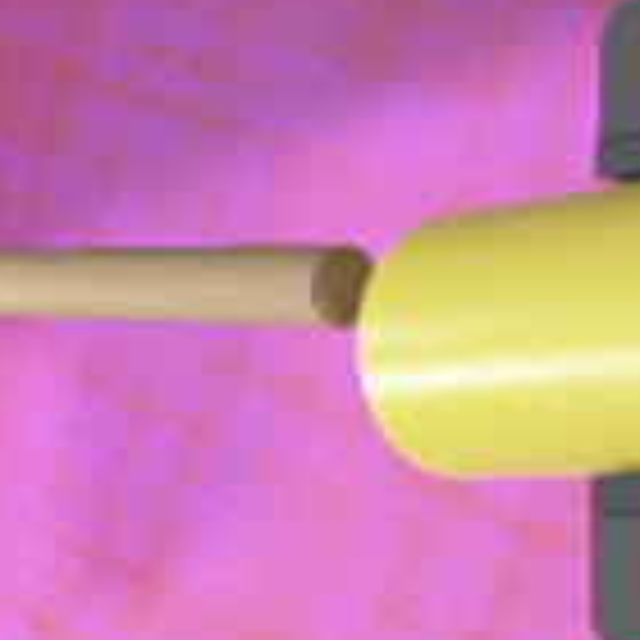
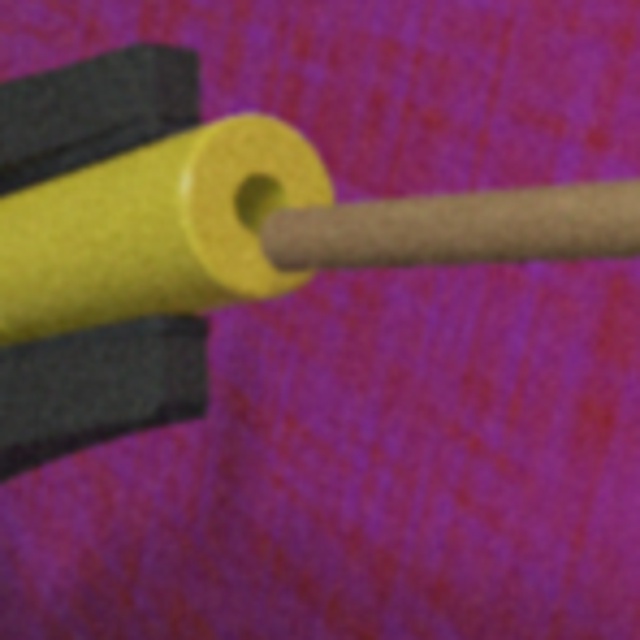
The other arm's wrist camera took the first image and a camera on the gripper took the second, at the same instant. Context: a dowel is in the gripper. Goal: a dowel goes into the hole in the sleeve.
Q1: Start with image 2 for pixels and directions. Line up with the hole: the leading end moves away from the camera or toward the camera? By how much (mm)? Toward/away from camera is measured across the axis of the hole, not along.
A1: 2.9 mm away
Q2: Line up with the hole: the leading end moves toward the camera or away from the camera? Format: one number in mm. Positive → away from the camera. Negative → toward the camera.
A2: 2.9
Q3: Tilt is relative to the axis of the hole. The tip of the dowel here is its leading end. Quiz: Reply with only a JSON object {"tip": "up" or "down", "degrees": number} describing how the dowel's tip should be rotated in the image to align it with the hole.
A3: {"tip": "down", "degrees": 7}
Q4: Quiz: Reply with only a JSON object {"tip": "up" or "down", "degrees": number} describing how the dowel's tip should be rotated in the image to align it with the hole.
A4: {"tip": "down", "degrees": 7}
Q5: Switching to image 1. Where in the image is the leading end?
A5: (352, 286)
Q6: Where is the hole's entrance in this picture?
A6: (453, 346)
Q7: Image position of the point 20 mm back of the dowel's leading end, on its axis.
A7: (127, 283)
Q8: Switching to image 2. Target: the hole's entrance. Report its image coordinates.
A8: (262, 205)
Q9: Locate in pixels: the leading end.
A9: (280, 240)
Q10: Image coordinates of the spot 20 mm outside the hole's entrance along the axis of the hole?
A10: (436, 156)
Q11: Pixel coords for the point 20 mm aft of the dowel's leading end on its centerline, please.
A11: (476, 228)
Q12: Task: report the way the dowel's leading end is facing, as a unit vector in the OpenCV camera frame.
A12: [-0.45, -0.03, 0.89]
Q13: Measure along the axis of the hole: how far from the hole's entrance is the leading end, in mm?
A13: 5.1 mm
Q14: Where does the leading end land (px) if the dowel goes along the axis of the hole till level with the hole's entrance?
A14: (240, 250)
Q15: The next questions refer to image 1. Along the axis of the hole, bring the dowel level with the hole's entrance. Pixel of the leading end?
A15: (425, 276)
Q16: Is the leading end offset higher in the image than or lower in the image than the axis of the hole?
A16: Higher
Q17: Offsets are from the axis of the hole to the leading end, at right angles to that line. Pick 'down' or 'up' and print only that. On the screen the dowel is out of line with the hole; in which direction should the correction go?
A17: down
